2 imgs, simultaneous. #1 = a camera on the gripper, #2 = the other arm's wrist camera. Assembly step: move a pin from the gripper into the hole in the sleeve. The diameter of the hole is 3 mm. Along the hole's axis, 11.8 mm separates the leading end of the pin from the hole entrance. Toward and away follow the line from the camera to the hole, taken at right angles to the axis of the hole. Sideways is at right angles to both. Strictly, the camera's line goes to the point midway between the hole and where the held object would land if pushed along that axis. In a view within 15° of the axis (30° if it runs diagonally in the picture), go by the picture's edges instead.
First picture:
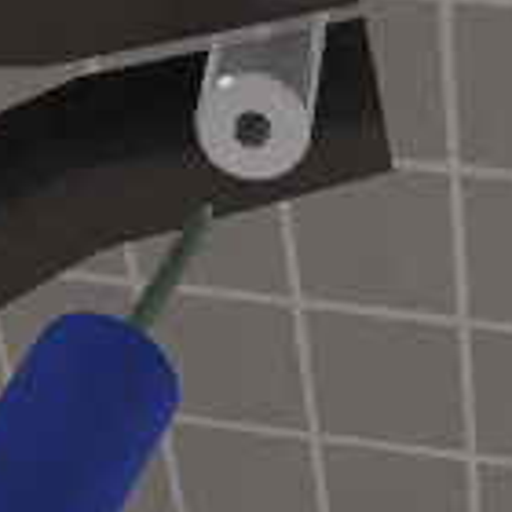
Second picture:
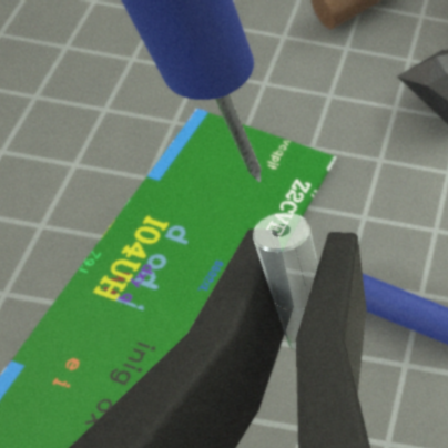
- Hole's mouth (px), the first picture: x=252, y=129
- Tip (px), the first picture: x=210, y=206
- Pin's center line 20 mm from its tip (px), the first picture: x=116, y=361
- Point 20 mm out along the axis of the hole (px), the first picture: x=227, y=263
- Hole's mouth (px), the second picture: x=280, y=230
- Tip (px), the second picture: x=259, y=181
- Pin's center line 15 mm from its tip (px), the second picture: x=227, y=108
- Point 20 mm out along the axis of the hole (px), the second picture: x=251, y=125
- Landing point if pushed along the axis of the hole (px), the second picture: x=276, y=239
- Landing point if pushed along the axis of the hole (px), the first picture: x=226, y=130

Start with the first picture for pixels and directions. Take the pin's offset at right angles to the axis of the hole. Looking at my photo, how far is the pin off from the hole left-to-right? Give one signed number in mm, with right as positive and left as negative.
-2 mm

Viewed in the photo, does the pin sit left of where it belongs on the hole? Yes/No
Yes

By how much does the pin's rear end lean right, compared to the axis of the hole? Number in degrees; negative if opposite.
-12

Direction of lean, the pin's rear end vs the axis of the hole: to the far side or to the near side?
Far side

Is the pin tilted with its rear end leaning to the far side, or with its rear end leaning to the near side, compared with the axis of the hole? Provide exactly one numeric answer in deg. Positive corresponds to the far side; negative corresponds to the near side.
+6

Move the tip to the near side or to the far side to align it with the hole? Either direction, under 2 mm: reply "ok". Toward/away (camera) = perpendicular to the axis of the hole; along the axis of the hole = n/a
ok

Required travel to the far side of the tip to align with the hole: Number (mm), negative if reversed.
-1

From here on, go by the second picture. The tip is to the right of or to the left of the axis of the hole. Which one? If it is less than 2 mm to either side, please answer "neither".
neither

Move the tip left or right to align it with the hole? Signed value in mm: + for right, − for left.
+1
